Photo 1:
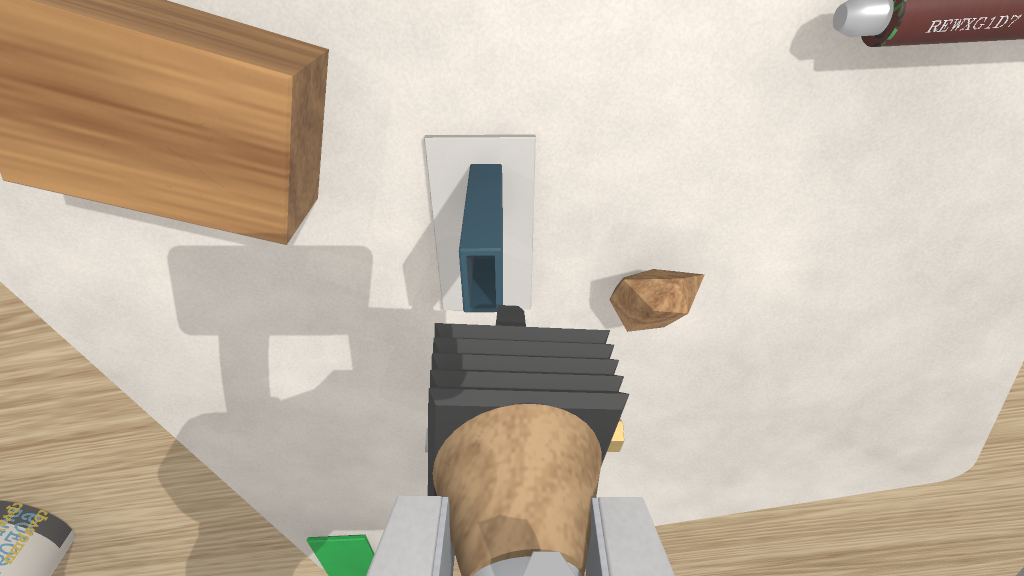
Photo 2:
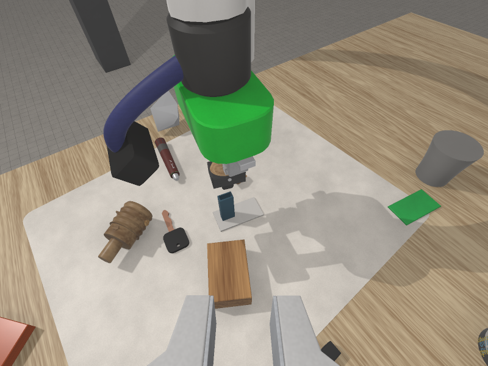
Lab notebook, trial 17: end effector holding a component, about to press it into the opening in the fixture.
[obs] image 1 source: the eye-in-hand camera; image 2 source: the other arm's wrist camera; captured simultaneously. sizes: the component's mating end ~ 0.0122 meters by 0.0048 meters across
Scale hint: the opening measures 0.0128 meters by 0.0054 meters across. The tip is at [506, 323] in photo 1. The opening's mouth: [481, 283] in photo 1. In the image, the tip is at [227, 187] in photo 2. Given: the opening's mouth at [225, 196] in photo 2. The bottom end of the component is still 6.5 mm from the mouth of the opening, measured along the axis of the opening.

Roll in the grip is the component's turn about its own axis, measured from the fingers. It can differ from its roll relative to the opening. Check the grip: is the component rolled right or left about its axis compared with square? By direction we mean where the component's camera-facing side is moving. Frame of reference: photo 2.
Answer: Left

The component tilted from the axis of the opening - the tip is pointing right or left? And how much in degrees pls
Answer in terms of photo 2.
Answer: 1 degree left

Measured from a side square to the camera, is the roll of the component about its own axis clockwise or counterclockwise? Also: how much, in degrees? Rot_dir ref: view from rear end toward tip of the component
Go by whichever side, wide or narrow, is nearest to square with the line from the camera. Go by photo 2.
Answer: 12 degrees counterclockwise

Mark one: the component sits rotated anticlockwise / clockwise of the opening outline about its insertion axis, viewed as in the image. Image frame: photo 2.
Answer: clockwise

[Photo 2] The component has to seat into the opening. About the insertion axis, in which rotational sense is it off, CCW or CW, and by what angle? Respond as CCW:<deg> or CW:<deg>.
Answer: CW:6

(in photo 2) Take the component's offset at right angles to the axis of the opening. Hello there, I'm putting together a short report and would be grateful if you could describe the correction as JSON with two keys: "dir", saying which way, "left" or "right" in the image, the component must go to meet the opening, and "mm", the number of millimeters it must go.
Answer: {"dir": "left", "mm": 3}

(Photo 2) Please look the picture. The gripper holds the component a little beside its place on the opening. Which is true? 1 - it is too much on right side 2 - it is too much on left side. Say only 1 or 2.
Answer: 1

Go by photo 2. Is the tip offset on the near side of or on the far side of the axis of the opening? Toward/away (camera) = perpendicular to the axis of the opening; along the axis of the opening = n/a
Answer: Far side

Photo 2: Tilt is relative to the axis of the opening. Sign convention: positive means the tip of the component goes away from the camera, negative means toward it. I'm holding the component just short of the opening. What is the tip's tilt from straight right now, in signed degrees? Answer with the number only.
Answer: -3

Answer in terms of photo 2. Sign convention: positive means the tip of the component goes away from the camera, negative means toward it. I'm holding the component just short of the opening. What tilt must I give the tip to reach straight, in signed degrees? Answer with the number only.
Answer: 3

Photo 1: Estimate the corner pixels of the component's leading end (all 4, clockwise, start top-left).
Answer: [499, 304], [518, 305], [513, 340], [495, 339]

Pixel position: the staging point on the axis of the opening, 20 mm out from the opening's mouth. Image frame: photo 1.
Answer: [477, 354]

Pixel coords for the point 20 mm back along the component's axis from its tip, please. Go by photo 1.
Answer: [512, 407]

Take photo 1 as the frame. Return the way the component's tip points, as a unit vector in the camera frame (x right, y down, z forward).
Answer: [-0.06, -0.62, 0.78]

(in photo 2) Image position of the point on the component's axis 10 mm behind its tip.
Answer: [227, 181]

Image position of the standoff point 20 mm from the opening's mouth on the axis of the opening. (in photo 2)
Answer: [223, 184]

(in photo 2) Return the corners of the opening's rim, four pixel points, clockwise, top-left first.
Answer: [218, 196], [230, 192], [231, 196], [220, 200]

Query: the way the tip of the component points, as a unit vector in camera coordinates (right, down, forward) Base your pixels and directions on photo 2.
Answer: [0.01, 0.65, 0.76]

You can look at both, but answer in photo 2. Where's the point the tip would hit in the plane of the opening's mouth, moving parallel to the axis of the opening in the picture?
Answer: [227, 191]

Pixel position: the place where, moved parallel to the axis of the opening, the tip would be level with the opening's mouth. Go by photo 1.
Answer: [506, 302]
